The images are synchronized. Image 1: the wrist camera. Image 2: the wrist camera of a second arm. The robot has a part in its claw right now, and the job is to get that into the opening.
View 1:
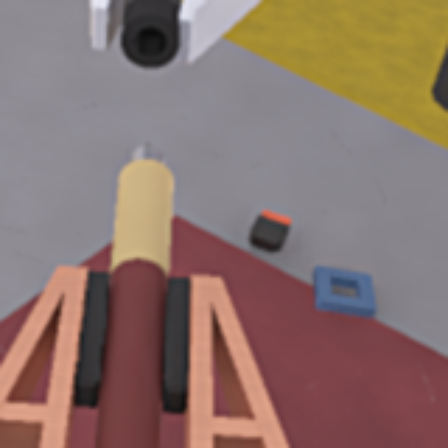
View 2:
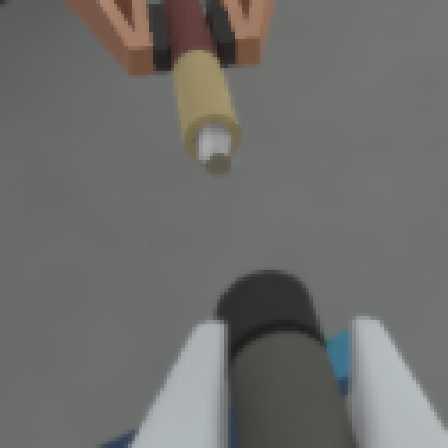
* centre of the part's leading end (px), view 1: (148, 154)
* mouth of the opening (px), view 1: (150, 42)
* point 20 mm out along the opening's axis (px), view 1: (144, 115)
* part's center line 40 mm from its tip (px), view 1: (131, 381)
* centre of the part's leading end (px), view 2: (218, 164)
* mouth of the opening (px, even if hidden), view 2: (264, 311)
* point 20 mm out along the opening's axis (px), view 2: (234, 194)
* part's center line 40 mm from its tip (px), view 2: (186, 27)
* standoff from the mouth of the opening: 27.8 mm
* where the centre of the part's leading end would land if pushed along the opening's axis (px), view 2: (255, 319)
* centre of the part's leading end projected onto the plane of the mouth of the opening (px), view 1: (155, 47)
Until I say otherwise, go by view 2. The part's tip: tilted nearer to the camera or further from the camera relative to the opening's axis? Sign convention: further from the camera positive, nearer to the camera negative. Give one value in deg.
0
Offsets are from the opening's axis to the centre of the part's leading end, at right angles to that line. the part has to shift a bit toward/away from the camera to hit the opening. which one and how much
toward, 0.6 mm
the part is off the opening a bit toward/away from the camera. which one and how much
away, 0.6 mm
